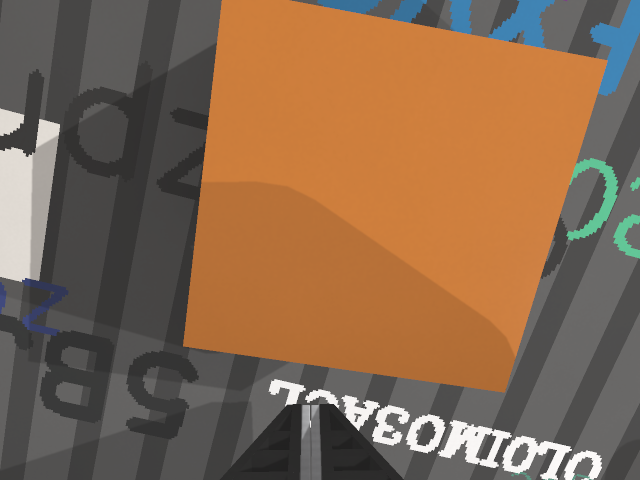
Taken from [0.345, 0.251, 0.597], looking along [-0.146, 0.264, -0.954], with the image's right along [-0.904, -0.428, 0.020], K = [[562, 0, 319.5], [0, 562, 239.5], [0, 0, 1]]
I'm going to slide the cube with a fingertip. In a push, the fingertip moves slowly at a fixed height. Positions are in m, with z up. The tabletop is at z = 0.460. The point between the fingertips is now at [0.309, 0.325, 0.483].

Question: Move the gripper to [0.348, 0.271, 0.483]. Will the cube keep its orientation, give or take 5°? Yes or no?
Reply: No

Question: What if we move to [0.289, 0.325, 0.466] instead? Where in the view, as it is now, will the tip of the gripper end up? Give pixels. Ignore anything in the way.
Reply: [377, 415]
